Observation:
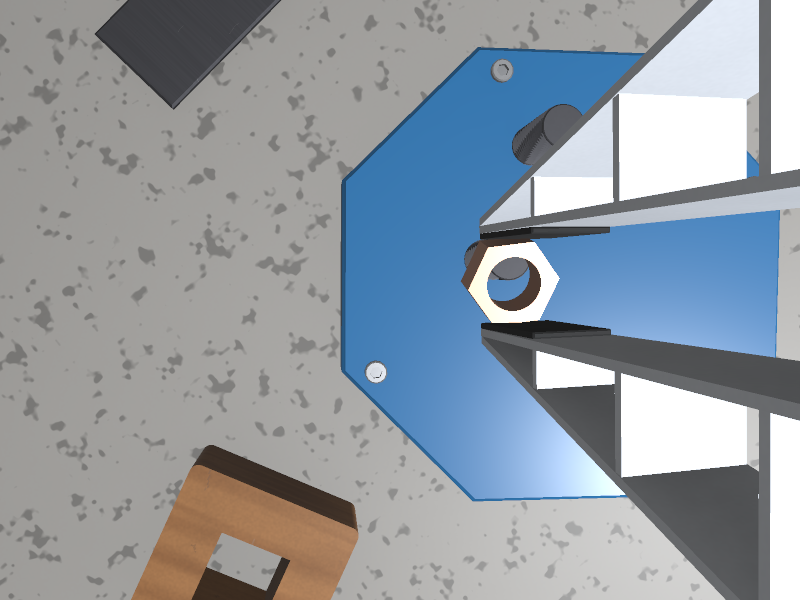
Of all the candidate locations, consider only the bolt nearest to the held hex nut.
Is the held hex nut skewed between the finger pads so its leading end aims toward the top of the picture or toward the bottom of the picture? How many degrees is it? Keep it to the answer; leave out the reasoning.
Up, 11 degrees
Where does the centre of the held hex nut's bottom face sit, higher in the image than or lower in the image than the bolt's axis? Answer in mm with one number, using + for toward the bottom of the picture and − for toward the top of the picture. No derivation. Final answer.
3.8
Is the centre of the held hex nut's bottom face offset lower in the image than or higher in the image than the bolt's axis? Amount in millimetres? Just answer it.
Lower, 3.8 mm
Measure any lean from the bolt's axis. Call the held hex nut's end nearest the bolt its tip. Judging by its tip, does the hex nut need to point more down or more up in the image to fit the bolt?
down
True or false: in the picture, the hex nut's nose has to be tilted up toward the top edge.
False
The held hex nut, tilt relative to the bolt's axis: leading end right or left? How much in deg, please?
0 degrees
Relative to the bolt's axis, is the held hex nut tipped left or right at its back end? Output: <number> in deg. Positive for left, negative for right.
0
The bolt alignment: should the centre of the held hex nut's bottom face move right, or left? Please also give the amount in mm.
Right, 2.4 mm
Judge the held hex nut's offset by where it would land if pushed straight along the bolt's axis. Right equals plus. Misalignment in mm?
-2.4 mm
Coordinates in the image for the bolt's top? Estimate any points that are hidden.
(509, 257)
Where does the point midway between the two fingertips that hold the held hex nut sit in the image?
(514, 280)
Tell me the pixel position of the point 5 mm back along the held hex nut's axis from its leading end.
(509, 280)
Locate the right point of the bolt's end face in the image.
(530, 257)
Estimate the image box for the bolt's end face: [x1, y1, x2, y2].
[487, 235, 530, 280]
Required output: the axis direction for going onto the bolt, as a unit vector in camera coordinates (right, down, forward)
[-0.10, -0.04, 0.99]
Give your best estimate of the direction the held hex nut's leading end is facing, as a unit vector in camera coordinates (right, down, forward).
[-0.10, -0.23, 0.97]
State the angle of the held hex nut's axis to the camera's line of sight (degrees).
18 degrees
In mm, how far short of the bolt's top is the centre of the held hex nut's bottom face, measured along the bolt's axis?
Unclear from nearly end-on: roughly 0 to 16 mm. A side view would help.
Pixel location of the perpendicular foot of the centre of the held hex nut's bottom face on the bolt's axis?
(515, 257)
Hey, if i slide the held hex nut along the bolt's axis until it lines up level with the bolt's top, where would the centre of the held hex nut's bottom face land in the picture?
(498, 275)
